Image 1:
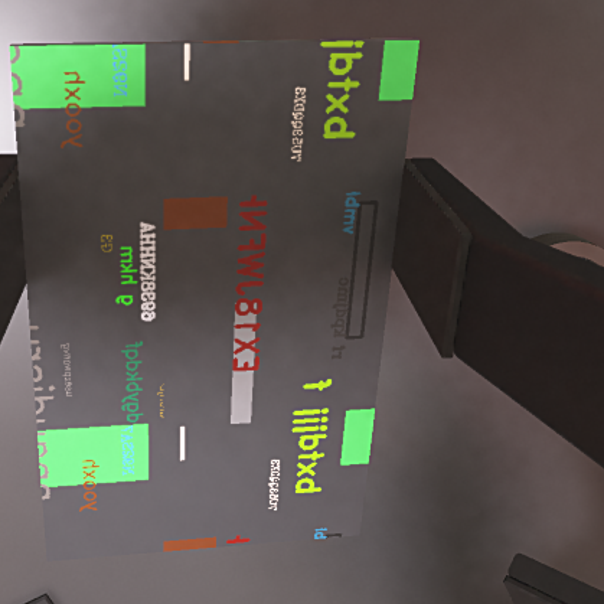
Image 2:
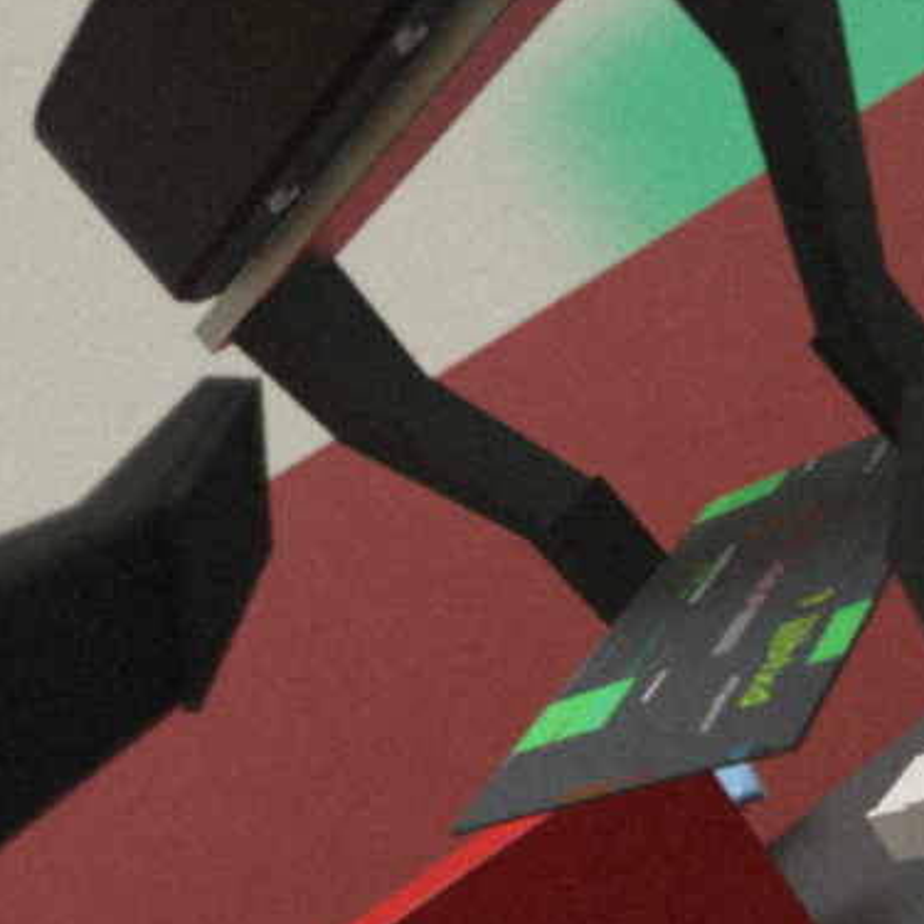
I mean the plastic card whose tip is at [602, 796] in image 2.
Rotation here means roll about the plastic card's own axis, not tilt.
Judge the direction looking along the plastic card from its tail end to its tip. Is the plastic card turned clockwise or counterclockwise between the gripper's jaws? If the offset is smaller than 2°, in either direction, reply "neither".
counterclockwise

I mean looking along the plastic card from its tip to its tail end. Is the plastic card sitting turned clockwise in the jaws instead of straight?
yes

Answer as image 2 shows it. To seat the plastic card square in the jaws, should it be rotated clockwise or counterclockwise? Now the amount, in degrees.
8° counterclockwise
